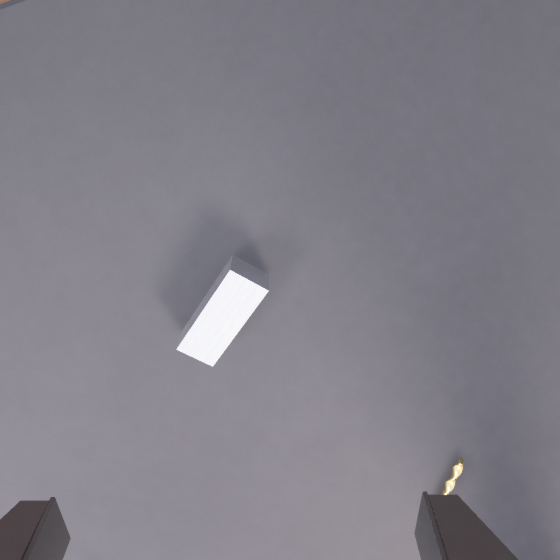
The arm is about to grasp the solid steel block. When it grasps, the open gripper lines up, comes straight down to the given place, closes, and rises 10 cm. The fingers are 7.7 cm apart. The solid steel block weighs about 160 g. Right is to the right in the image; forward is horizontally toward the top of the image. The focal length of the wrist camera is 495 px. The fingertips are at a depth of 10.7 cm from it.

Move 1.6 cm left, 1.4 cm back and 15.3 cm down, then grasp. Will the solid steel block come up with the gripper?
No

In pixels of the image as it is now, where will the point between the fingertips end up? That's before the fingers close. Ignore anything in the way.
[229, 251]

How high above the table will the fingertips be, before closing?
0.5 cm

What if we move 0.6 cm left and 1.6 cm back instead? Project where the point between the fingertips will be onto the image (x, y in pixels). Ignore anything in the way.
[215, 558]

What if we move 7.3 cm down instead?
[254, 321]

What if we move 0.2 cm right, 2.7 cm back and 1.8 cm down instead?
[256, 515]
